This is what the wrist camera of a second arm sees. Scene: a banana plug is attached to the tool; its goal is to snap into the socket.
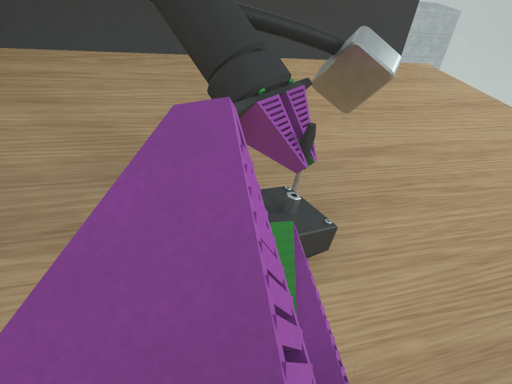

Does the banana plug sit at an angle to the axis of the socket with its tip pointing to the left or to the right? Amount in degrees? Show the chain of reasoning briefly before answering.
Tip at [294, 189]
30 mm back along its center line: [305, 150]
If it were straight, that would be at [308, 150]
The difference has a component of 2.8 px to the left
At about 1.55 px/mm, that's 2.8 / 1.55 = 1.8 mm
Its rear end leans asin(1.8 / 30) = 3° that way, so its tip points to the right
=> right, 3 deg
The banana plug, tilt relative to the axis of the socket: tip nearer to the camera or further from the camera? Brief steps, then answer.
If it were straight, the banana plug would be seen about 64° from end-on
It's seen about 59° from end-on
Its rear end leans 64 - 59 = 5° nearer to the camera, so its tip points further from the camera
=> further
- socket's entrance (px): [294, 195]
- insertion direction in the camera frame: [-0.25, 0.85, 0.47]
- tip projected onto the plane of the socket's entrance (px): [293, 193]
